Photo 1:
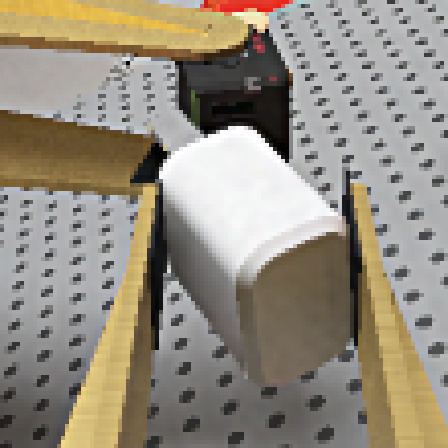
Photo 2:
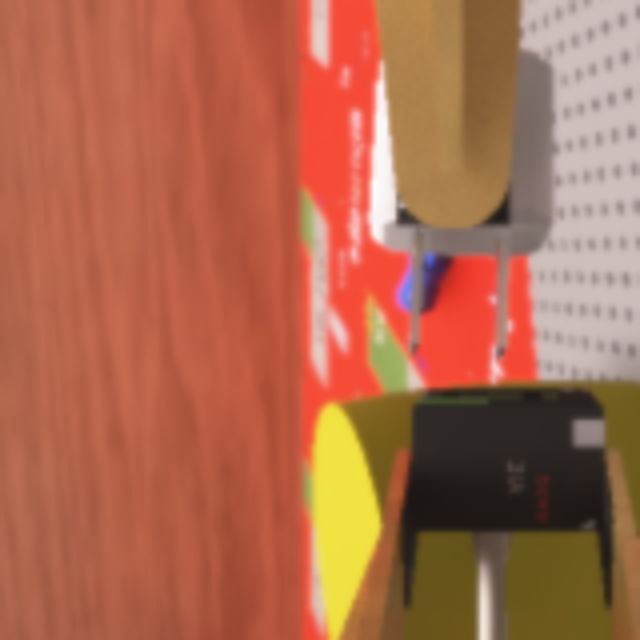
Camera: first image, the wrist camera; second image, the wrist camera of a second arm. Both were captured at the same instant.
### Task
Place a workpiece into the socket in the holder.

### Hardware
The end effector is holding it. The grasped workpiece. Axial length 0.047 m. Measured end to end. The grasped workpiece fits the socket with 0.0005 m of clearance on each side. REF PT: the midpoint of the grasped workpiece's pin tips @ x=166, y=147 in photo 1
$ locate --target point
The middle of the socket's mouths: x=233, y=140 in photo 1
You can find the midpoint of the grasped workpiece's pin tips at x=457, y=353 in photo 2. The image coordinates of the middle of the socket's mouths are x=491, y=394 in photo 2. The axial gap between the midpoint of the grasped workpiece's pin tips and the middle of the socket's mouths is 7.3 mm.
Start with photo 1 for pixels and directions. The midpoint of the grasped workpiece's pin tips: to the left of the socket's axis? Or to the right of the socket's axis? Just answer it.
left
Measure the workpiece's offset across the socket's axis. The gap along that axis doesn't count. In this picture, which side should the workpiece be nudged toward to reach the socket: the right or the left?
It should be nudged toward the right.
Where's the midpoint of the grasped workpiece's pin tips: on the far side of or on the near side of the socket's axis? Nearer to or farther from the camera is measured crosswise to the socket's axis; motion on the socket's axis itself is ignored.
near side
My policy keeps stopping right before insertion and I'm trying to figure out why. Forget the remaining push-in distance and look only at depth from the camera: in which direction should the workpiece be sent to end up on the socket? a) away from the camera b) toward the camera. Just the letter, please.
a
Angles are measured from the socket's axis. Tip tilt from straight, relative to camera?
5° toward the camera.
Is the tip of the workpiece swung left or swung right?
It's swung left.
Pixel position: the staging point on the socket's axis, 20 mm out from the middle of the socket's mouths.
x=255, y=203
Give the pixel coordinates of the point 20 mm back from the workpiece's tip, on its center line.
x=218, y=208
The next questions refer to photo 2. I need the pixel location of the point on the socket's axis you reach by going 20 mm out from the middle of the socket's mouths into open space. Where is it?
x=491, y=267
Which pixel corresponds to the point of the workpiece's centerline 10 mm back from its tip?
x=459, y=287
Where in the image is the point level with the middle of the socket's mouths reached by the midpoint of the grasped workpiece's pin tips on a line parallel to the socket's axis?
x=457, y=403
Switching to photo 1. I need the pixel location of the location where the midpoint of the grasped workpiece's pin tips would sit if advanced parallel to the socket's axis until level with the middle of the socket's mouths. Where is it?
x=160, y=125
